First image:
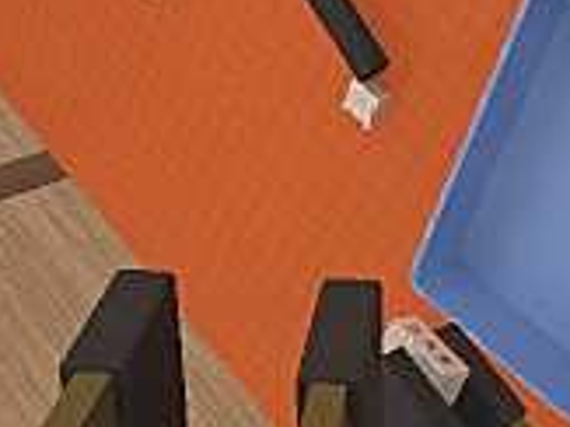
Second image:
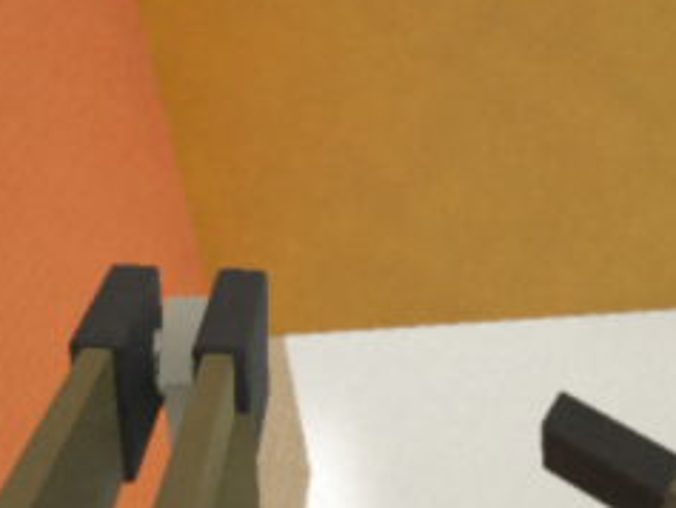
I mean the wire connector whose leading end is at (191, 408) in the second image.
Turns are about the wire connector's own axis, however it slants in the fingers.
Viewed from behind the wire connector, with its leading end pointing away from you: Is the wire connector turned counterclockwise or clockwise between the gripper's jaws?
Counterclockwise
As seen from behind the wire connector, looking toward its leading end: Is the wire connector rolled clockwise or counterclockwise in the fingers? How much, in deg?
8° counterclockwise
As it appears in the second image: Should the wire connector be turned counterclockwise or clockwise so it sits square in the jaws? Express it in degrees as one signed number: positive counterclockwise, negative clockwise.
-8
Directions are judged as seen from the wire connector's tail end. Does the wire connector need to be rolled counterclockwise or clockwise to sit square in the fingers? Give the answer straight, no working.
Clockwise
